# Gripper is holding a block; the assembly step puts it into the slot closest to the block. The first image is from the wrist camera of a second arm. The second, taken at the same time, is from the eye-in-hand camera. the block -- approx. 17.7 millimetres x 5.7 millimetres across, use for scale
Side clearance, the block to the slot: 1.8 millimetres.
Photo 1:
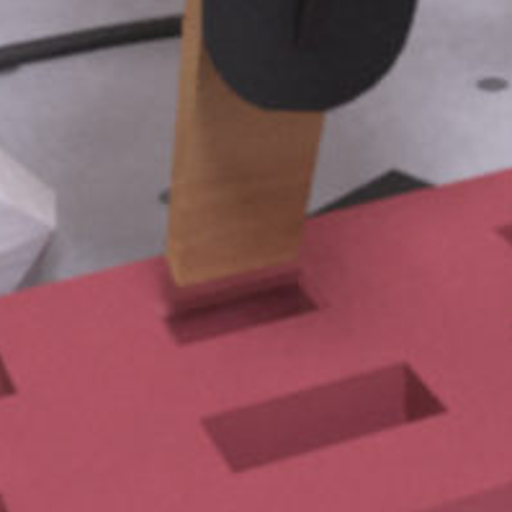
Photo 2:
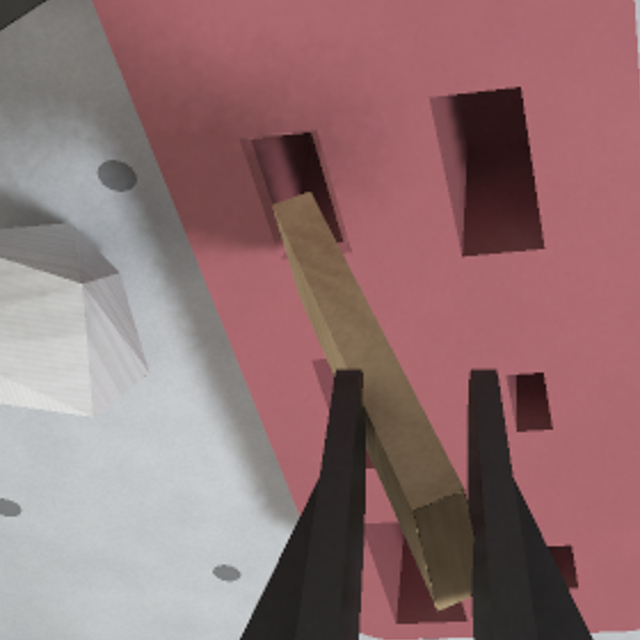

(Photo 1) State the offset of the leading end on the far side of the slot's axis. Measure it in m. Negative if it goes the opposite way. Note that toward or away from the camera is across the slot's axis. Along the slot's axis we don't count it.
-0.0026
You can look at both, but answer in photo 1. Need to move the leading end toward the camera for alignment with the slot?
No
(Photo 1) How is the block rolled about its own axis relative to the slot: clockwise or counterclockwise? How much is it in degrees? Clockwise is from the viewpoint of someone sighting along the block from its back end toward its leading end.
2 degrees clockwise
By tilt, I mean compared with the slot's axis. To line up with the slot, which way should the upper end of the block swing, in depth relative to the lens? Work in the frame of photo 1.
Away from the lens
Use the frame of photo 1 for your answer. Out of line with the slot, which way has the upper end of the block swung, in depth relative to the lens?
Toward the lens
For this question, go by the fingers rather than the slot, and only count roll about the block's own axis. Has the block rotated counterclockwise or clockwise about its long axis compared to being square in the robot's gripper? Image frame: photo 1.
Counterclockwise
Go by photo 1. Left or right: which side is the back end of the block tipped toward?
Right
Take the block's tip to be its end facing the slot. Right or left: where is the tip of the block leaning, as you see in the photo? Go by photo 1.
left
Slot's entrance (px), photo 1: (241, 307)
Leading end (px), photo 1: (231, 257)
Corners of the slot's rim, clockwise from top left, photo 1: (161, 309), (297, 274), (322, 304), (182, 341)
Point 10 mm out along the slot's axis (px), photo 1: (236, 246)
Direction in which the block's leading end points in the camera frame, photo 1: [-0.07, 0.57, 0.82]
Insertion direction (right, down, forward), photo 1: [0.07, 0.85, 0.53]
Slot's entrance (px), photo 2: (297, 197)
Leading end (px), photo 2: (304, 246)
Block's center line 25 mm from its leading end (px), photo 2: (356, 355)
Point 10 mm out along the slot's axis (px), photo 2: (287, 240)
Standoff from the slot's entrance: 0.0098 m
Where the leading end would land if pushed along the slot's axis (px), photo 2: (314, 203)
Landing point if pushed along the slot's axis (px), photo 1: (236, 317)
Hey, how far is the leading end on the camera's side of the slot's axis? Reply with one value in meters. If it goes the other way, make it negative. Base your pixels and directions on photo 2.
-0.0005
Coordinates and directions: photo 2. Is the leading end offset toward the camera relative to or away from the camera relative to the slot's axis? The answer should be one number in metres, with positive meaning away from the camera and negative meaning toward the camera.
+0.0005
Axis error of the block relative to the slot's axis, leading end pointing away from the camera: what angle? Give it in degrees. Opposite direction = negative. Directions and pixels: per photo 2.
+10
